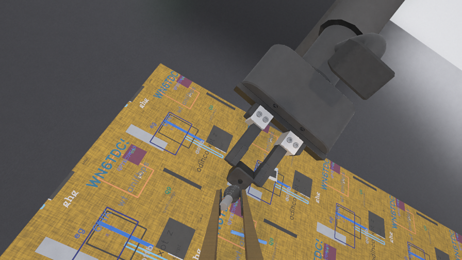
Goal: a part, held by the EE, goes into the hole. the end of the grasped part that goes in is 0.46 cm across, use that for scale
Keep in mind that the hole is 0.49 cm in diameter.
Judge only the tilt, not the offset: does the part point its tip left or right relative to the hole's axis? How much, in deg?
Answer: 10 degrees right
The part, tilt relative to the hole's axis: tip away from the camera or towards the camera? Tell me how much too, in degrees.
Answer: 3 degrees away
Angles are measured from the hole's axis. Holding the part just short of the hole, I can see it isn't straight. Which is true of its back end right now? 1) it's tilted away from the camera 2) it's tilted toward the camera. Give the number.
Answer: 2
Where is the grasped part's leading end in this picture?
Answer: [236, 187]
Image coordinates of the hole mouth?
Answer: [240, 181]
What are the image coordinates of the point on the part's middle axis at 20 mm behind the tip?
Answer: [229, 197]
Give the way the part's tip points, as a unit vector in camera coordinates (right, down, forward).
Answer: [0.29, -0.18, 0.94]
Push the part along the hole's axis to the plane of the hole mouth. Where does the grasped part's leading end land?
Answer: [238, 181]
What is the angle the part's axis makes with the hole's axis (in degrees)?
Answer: 10
